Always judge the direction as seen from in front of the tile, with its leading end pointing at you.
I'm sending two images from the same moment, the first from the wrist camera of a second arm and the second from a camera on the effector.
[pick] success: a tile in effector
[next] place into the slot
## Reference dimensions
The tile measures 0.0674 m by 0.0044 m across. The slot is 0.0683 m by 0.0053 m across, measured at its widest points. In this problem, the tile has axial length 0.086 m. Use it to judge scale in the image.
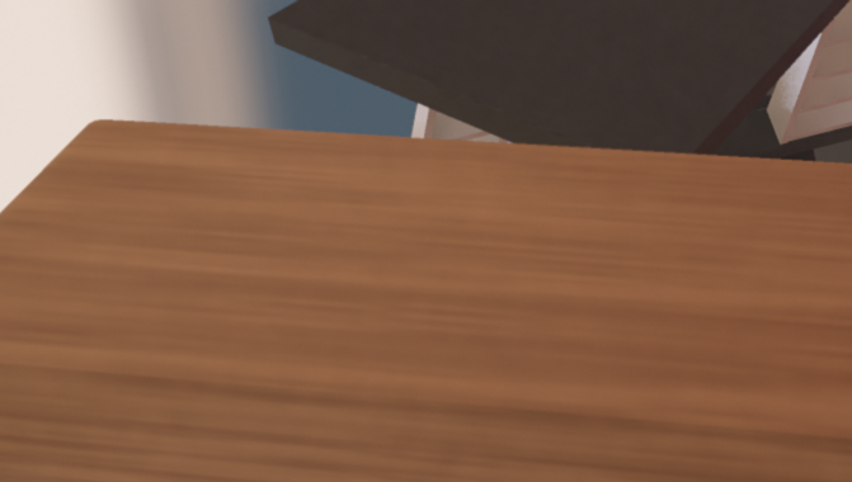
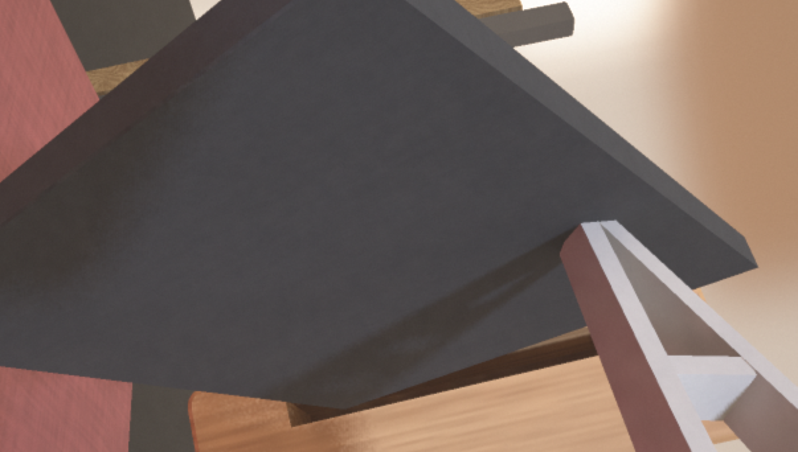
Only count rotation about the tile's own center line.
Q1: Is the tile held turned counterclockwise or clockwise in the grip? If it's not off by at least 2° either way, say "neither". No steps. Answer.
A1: Clockwise
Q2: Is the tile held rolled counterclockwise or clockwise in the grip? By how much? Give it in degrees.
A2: Clockwise, 12°
